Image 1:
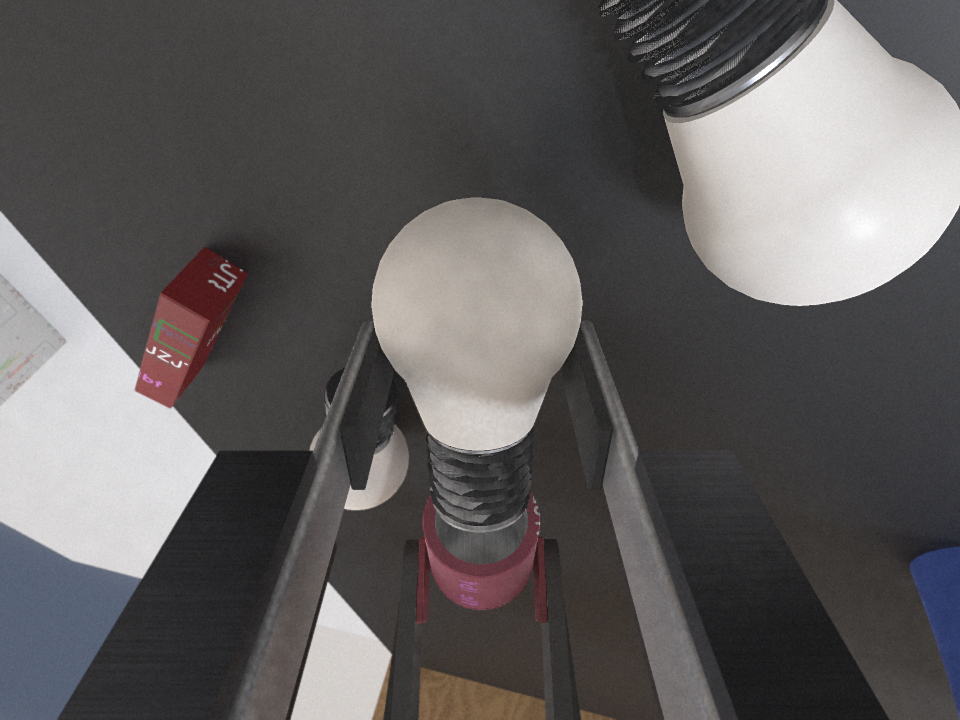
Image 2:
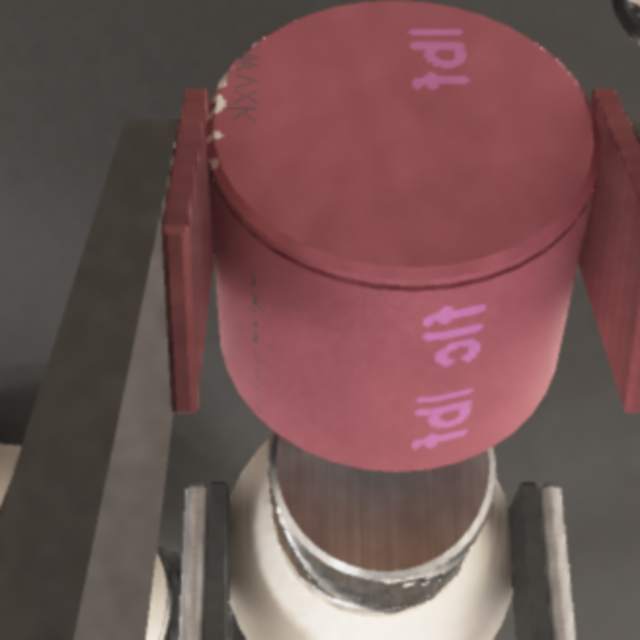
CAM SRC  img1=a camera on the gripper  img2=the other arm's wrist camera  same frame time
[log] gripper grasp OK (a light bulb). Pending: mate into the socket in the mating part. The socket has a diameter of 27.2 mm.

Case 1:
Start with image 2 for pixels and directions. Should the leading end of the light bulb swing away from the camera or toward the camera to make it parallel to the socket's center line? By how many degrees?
18 deg away
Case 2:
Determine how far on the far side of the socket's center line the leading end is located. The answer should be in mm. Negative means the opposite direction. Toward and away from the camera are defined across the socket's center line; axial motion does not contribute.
-3
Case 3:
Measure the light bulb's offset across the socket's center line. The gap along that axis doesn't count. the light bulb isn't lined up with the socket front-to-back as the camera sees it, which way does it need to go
back, away from the camera
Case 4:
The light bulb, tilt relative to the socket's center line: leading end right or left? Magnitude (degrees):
1 deg right
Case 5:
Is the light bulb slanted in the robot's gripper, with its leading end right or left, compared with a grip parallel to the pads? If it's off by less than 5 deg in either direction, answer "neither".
neither
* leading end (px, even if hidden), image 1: [480, 496]
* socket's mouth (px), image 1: [481, 517]
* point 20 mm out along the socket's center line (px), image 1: [481, 483]
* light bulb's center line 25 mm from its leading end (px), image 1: [479, 417]
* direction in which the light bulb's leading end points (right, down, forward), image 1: [0.02, 0.87, 0.49]
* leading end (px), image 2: [382, 460]
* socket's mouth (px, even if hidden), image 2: [388, 324]
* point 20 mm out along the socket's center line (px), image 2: [380, 433]
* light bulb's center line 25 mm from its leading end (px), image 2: [374, 507]
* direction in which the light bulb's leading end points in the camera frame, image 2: [-0.01, -0.46, -0.89]
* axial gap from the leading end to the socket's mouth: 20 mm
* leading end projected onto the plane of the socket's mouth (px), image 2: [390, 353]
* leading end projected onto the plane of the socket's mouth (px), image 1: [481, 529]
